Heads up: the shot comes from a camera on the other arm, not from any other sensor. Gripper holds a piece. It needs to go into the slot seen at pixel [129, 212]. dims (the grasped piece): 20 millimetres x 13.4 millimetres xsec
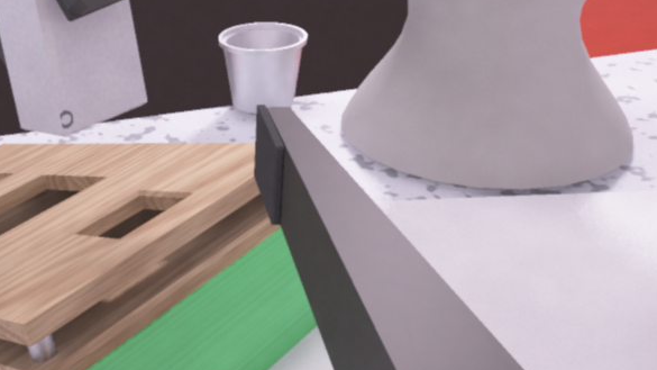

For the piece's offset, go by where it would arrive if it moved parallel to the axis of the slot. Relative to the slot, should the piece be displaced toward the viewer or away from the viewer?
Away from the viewer
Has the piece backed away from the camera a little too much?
No
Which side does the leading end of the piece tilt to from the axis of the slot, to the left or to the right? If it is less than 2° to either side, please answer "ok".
Left
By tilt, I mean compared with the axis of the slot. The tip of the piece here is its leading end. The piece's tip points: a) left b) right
a
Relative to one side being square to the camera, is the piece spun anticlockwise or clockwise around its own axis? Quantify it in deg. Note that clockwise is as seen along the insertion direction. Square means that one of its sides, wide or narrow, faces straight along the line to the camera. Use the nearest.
36° anticlockwise
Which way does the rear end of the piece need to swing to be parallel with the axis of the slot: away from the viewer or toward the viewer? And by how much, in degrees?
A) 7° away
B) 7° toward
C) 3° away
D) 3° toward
C
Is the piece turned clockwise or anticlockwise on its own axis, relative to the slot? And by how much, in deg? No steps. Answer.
5° clockwise
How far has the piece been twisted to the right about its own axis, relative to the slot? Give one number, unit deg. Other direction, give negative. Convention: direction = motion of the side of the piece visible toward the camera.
-5
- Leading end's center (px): (85, 117)
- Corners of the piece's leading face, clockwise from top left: (25, 129), (102, 99), (143, 104), (65, 136)
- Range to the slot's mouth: 19.7 cm
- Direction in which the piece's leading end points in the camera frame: [0.18, 0.94, 0.30]
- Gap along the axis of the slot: 28.3 mm
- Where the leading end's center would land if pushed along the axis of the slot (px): (124, 254)
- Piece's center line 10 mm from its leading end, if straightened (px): (70, 65)
